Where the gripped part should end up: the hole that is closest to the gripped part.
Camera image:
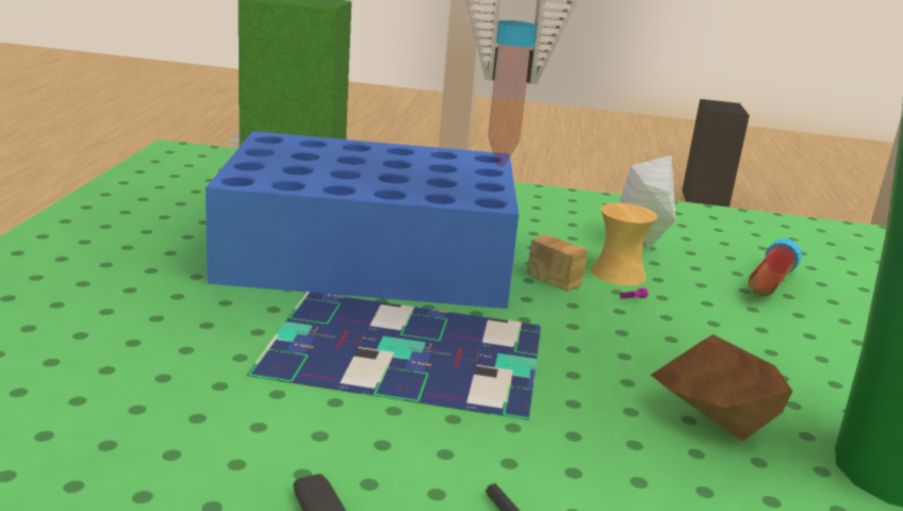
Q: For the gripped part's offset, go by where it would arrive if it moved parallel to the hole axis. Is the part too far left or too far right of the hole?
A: right
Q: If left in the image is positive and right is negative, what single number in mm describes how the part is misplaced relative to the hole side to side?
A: -4.1 mm
